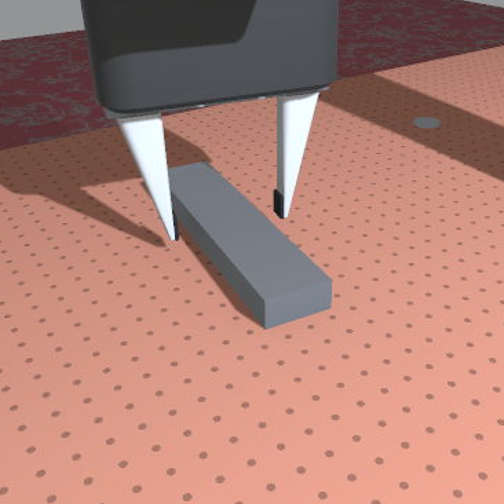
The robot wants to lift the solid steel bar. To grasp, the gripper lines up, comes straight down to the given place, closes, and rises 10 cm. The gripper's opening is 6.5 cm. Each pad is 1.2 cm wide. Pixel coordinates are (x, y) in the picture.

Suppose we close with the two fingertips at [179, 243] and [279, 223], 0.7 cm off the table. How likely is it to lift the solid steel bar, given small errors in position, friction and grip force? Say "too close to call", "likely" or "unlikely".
likely
